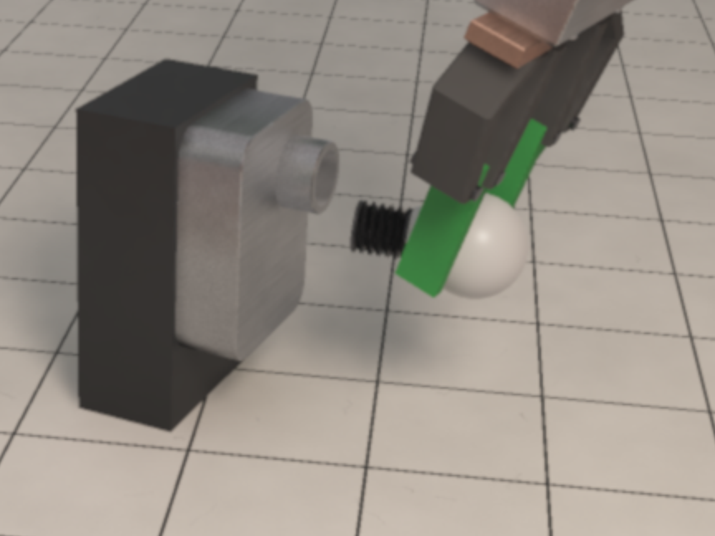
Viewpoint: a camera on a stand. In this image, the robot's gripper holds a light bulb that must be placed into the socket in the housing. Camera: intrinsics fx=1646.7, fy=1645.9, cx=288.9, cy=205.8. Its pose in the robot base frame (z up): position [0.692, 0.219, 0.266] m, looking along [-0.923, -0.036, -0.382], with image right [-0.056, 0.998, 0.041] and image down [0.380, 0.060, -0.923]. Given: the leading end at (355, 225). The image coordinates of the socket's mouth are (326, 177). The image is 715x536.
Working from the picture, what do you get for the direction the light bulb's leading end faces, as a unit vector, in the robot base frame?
[-0.16, -0.99, 0.05]

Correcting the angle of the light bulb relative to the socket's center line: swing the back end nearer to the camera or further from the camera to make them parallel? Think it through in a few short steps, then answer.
If it were straight, the light bulb would be seen about 72° from end-on
It's seen about 83° from end-on
Its back end leans 83 - 72 = 11° further from the camera, so its leading end points nearer to the camera
So: Nearer

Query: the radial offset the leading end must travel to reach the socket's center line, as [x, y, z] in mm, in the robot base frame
[-8.0, 2.9, 10.1]

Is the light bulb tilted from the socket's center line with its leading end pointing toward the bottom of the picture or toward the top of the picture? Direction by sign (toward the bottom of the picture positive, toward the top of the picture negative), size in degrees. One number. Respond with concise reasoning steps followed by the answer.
Leading end at (355, 225)
50 mm back along its center line: (518, 253)
If it were straight, that would be at (513, 257)
The difference has a component of 5.2 px toward the top of the picture
At about 3.36 px/mm, that's 5.2 / 3.36 = 1.5 mm
Its back end leans asin(1.5 / 50) = 2° that way, so its leading end points toward the bottom of the picture
So: 2
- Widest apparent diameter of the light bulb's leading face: 50 px
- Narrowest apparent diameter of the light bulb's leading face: 6 px
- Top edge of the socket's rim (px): (331, 150)
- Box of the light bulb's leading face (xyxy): [350, 200, 360, 250]
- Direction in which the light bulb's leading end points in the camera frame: [-0.97, -0.16, 0.17]
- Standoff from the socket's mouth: 13.6 mm
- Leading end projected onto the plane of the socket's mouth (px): (314, 217)
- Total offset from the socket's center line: 13.2 mm
